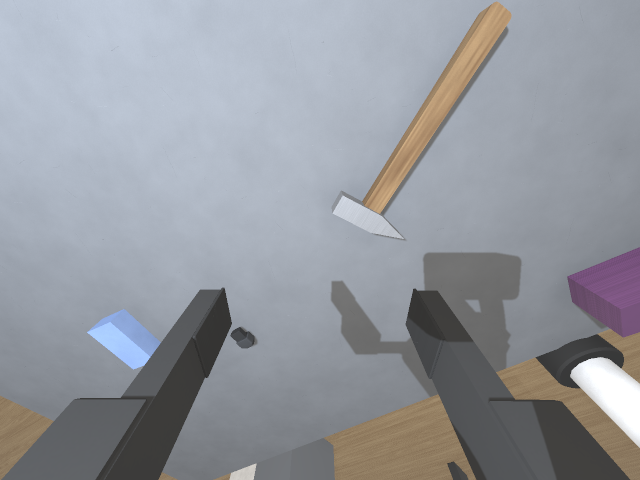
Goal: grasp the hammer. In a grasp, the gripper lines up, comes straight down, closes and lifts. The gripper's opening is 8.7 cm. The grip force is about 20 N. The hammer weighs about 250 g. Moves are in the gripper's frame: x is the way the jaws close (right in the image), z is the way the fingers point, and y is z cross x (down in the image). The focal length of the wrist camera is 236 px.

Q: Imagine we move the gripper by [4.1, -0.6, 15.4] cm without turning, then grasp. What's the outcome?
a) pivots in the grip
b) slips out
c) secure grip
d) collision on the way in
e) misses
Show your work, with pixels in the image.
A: Open fingertips: [317, 201] and [399, 202]
Their height above the table: 0.6 cm
Way in: clear.
The fingers overlap it by 1.5 cm from their tips.
Width at the pads: 5.9 cm
Once gripped, the pads press on it about 10° from head-on.
Weight: about 250 g
Center of mass: [370, 205], 1.1 cm horizontally from the middle of where it's gripped
The pads can hold that.
Answer: c

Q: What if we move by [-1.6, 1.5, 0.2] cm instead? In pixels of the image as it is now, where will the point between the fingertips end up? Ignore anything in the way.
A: [287, 326]

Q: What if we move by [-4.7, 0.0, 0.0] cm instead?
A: [222, 306]

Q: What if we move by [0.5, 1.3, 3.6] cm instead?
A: [326, 284]

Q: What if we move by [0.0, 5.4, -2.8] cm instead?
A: [318, 434]

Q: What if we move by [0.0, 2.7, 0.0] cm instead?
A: [318, 346]

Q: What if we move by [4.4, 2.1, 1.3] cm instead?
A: [395, 318]

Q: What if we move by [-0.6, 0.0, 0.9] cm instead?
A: [306, 293]

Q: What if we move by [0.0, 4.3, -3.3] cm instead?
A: [318, 436]
